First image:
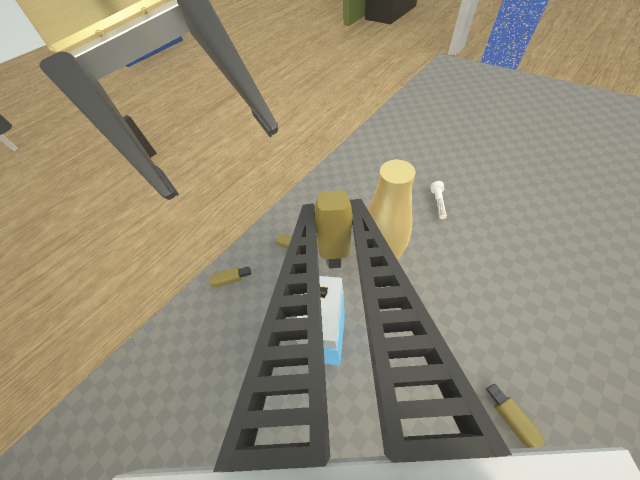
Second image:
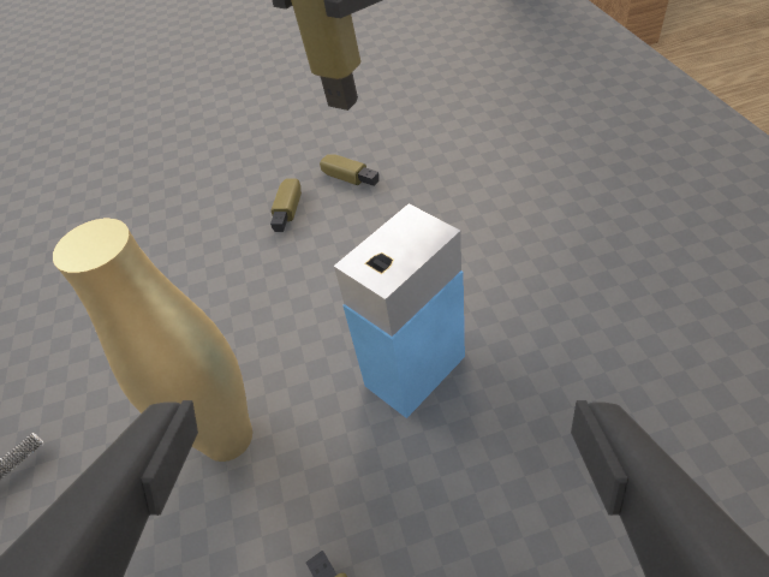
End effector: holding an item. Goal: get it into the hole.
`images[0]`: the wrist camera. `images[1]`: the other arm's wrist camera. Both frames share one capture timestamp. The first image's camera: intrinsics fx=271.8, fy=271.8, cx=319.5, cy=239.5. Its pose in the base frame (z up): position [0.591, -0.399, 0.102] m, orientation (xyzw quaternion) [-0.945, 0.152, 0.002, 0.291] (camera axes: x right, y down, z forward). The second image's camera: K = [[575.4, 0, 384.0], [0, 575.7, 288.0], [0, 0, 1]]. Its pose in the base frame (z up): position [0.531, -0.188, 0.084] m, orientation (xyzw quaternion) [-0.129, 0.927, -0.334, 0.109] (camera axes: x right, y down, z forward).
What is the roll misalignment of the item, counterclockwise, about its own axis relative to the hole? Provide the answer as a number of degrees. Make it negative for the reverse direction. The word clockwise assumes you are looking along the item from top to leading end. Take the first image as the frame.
10.9
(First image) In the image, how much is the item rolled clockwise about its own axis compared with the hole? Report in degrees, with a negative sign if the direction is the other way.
-10.9
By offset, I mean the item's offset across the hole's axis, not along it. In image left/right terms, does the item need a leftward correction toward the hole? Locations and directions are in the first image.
Yes
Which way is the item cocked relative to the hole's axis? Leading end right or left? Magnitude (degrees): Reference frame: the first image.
Left, 2.4°
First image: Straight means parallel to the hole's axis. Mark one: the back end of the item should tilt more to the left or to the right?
left
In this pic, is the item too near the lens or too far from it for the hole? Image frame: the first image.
Too near
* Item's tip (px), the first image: [334, 261]
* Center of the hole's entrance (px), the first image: [321, 292]
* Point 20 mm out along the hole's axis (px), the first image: [318, 279]
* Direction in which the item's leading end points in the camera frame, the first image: [0.05, 0.58, 0.82]
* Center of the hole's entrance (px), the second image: [380, 262]
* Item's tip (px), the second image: [344, 102]
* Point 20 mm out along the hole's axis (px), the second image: [373, 223]
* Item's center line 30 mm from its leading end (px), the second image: [321, 8]
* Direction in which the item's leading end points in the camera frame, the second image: [0.16, 0.64, 0.75]
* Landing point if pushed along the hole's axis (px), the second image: [370, 236]
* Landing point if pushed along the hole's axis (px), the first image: [338, 304]
